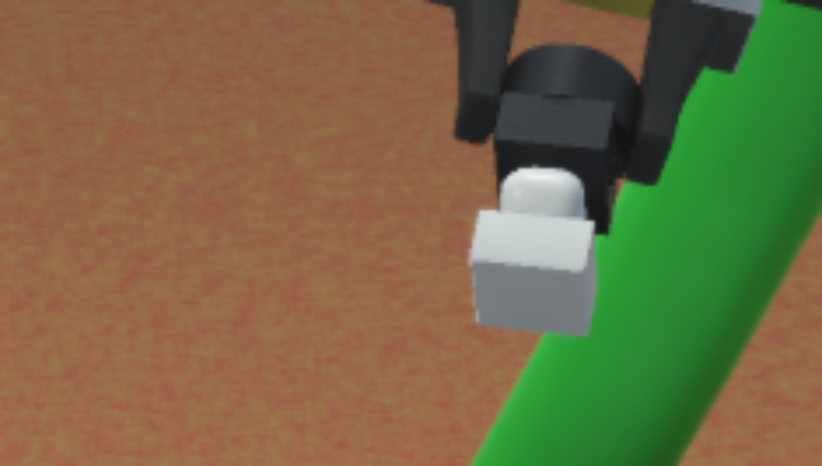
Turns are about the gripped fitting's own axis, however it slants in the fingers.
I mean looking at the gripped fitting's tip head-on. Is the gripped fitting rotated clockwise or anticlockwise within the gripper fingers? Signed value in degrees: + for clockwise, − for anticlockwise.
-14
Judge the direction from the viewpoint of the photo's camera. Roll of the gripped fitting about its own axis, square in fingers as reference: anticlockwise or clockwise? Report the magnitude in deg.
14° anticlockwise
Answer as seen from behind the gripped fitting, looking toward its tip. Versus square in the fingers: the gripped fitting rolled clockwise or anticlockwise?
clockwise
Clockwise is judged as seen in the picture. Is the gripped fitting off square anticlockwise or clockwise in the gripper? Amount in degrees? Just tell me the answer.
14° anticlockwise
